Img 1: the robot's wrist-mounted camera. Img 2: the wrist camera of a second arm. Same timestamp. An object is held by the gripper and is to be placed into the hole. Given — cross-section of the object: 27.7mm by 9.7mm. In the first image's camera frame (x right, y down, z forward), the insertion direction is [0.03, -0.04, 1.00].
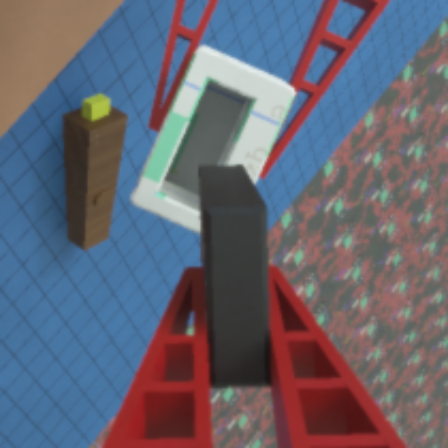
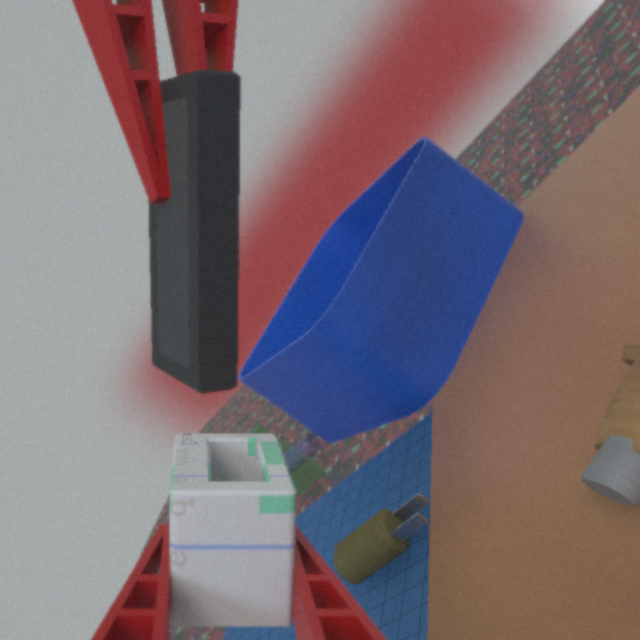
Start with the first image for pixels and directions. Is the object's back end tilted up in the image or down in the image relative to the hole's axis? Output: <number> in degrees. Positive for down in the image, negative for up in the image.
-2.4
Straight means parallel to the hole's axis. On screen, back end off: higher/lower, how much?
Higher, 2.4°
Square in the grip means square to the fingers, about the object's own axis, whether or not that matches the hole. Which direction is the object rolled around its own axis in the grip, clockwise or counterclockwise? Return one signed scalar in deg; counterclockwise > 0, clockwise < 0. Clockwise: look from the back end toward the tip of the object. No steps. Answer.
0.0
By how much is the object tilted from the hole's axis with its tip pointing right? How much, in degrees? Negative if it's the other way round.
-1.4
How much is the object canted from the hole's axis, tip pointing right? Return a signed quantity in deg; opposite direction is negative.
-1.4
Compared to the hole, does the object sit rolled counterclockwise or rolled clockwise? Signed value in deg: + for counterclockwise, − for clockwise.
+25.4
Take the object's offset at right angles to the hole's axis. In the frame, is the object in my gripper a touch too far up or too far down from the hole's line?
down
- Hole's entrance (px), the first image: [205, 146]
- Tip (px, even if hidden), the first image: [222, 227]
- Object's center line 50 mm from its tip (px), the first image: [232, 274]
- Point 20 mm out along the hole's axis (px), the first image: [204, 158]
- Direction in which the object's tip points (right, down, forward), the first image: [0.01, 0.00, 1.00]
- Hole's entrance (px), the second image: [235, 457]
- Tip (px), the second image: [192, 378]
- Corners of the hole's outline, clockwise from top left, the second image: [209, 438], [256, 438], [267, 480], [211, 480]
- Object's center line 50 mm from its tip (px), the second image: [190, 161]
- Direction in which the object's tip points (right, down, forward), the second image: [0.01, 0.96, 0.27]
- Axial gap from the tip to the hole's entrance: 16 mm
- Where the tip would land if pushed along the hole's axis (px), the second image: [192, 440]
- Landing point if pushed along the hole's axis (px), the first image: [221, 213]
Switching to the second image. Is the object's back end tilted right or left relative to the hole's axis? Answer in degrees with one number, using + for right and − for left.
-0.2
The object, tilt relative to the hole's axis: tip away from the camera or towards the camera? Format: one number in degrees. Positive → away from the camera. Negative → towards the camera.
+2.8
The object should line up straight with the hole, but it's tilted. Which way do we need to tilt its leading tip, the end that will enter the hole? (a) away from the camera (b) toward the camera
b
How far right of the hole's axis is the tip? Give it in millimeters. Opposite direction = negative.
-10
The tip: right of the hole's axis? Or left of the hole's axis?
Left
